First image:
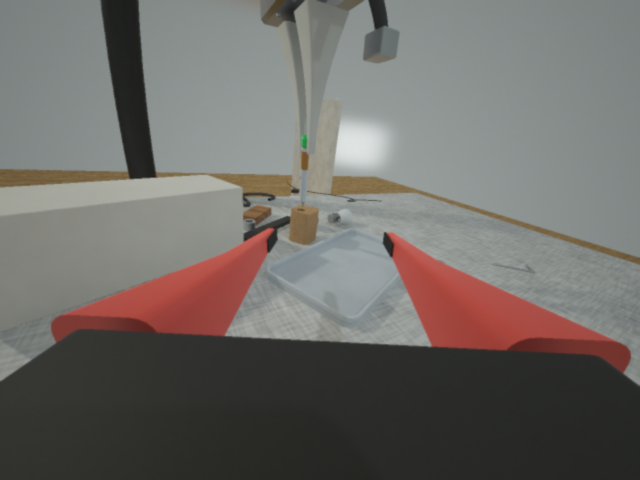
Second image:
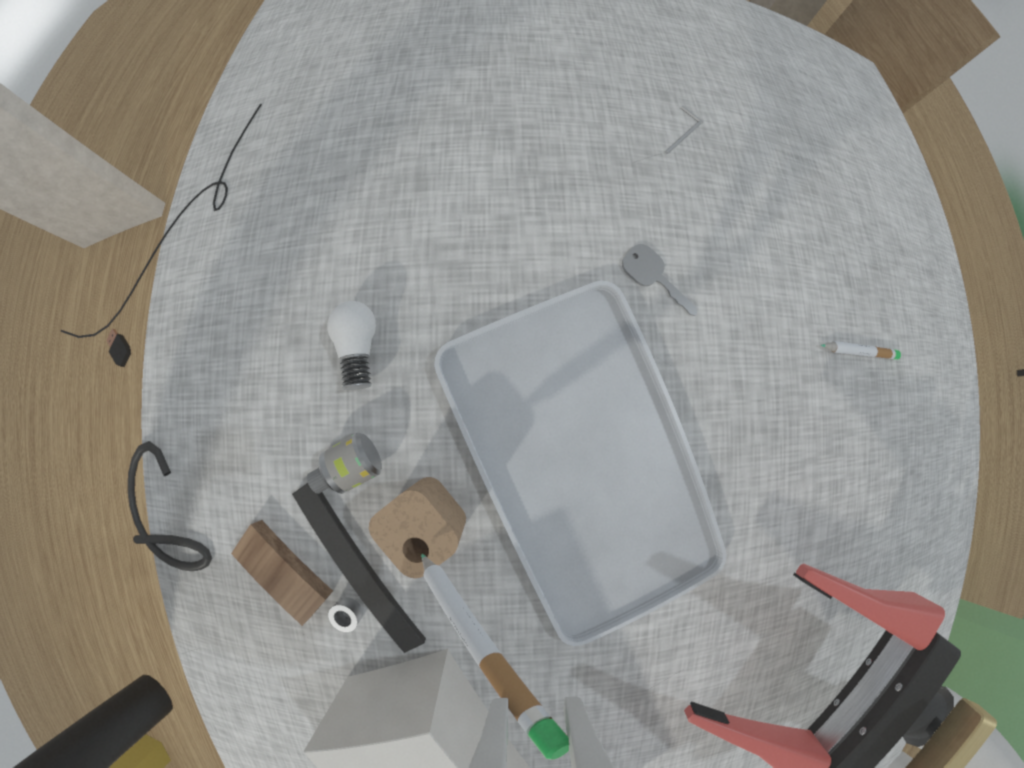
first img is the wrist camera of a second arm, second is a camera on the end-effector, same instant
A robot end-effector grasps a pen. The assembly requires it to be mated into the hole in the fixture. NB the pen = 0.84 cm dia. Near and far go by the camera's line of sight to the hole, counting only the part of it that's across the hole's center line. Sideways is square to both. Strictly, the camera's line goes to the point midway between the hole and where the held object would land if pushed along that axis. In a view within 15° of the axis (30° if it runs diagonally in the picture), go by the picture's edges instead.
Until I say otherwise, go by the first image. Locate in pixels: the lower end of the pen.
[302, 206]
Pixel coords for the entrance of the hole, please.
[301, 209]
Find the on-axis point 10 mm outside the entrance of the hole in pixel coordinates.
[301, 202]
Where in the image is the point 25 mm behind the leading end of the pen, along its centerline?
[303, 194]
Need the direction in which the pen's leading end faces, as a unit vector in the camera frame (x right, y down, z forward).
[-0.09, 0.55, 0.83]
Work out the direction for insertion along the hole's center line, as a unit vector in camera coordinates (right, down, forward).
[-0.12, 0.90, 0.41]
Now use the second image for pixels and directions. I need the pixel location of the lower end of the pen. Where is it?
[422, 554]
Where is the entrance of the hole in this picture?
[415, 550]
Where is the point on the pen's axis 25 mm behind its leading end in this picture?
[442, 587]
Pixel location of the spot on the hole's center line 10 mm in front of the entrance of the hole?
[411, 557]
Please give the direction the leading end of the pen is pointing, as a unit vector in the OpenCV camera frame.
[-0.50, -0.21, 0.84]
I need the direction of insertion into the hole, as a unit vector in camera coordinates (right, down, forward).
[-0.04, 0.06, 1.00]
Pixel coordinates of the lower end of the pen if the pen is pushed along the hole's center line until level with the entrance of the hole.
[424, 551]
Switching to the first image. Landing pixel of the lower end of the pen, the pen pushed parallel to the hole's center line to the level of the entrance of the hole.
[302, 210]
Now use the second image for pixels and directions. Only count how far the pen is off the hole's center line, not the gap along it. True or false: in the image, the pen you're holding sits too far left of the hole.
False
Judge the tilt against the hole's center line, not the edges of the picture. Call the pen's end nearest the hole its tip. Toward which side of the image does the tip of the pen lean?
Left
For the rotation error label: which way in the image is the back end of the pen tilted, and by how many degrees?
Right, 32°
